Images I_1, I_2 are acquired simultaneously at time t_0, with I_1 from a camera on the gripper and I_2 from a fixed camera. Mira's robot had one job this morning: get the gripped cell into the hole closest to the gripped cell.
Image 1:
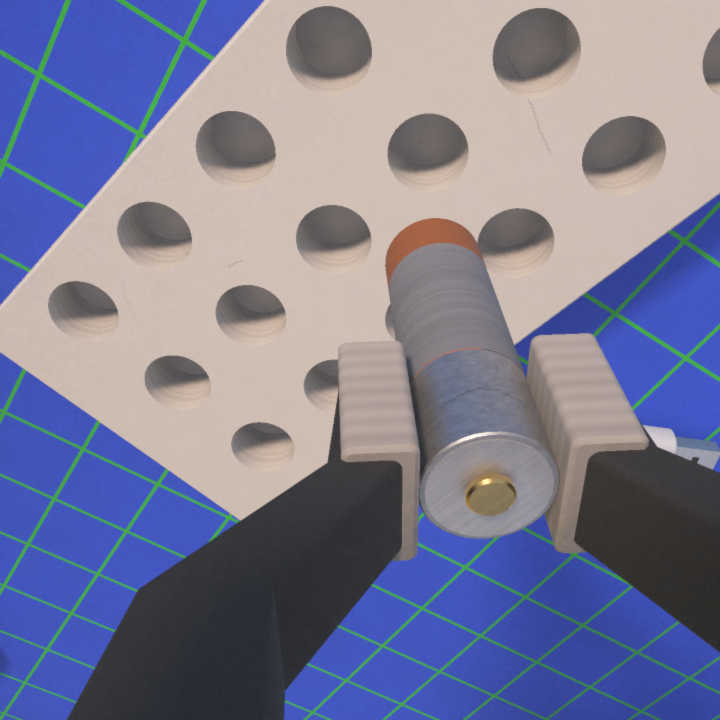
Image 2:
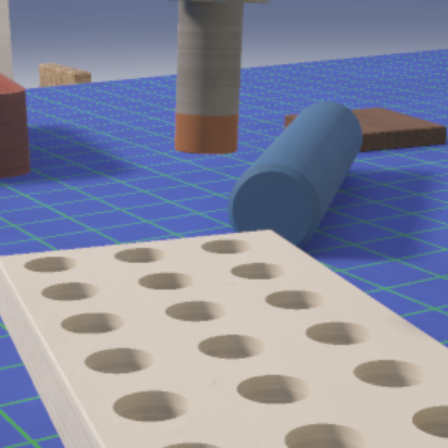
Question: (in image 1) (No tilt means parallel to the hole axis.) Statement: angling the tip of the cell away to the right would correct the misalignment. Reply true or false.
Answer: true

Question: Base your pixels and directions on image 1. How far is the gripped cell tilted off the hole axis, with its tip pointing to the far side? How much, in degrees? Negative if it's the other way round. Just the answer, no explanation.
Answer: -0.5

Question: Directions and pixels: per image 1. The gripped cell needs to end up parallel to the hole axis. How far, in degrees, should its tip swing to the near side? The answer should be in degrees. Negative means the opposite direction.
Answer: -0.5

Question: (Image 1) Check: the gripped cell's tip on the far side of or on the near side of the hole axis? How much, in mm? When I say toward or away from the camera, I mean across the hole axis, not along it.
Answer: 2.8 mm to the far side
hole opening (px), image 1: [427, 153]
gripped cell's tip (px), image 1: [432, 261]
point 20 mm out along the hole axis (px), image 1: [429, 195]
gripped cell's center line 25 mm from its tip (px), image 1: [455, 352]
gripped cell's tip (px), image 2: [205, 151]
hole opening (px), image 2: [196, 311]
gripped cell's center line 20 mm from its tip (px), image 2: [209, 60]
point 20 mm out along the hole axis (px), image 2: [195, 230]
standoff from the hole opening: 38.9 mm
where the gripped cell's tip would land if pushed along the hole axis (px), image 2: [207, 312]
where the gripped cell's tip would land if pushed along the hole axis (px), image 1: [428, 168]

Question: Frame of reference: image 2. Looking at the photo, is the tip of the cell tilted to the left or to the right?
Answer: To the left.

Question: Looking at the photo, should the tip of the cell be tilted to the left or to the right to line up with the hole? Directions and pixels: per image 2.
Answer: To the right.

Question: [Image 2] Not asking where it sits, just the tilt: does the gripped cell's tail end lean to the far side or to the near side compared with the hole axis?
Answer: far side

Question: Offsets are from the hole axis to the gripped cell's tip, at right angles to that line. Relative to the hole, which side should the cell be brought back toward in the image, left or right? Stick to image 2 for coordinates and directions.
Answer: Left

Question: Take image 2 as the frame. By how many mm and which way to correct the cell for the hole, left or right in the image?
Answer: 2.5 mm left
